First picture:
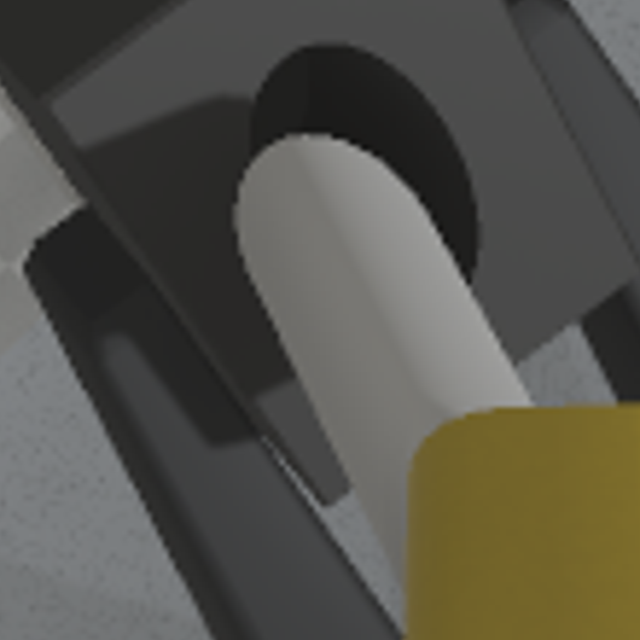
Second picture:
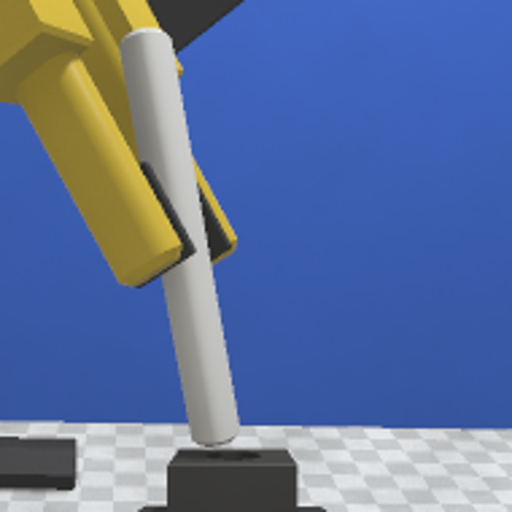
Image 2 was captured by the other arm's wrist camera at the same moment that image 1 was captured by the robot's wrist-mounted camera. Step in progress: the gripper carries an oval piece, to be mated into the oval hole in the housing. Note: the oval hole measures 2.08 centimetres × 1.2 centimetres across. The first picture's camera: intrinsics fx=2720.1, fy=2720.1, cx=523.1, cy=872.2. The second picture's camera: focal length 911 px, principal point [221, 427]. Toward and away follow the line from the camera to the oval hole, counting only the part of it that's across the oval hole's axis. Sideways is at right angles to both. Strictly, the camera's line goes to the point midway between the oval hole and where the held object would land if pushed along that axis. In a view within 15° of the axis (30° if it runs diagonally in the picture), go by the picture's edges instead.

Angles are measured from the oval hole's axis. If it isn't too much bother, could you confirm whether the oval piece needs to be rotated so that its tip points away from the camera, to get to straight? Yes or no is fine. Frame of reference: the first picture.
Yes
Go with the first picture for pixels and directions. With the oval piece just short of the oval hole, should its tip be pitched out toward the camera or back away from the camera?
Back away from the camera
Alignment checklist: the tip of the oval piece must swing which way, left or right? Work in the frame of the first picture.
left
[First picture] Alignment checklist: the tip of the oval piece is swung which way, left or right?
right
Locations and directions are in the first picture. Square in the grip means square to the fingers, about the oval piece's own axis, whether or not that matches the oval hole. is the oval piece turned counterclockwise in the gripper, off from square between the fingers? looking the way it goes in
yes
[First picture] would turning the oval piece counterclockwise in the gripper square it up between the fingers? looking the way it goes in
no
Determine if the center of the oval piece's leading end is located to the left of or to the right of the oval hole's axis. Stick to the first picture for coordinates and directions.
Left
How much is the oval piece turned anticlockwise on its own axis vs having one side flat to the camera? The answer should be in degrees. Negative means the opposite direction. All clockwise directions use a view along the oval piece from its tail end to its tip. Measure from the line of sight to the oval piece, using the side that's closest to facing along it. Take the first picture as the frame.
5.0
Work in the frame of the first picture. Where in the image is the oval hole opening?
[368, 194]
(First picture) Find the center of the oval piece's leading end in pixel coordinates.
[341, 250]
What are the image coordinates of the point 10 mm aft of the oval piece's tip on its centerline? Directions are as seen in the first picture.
[398, 360]
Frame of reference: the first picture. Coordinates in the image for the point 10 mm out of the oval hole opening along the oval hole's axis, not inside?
[443, 268]
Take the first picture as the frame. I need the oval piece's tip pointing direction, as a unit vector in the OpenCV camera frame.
[-0.35, -0.73, 0.58]
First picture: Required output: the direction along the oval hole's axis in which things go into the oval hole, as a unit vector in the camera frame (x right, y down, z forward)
[-0.45, -0.58, 0.68]
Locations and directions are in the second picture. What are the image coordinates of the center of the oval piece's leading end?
[216, 438]
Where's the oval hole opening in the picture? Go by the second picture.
[232, 455]
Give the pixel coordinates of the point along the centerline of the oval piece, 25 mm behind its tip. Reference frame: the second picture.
[195, 320]
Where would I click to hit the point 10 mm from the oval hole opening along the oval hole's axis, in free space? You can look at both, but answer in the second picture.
[233, 408]
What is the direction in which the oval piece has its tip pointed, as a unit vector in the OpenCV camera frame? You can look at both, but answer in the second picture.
[0.17, 0.97, 0.17]
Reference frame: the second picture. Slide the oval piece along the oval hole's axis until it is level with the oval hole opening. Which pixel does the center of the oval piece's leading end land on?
[216, 455]
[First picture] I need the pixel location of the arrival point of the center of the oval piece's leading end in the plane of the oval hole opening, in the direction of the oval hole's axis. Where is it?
[316, 223]
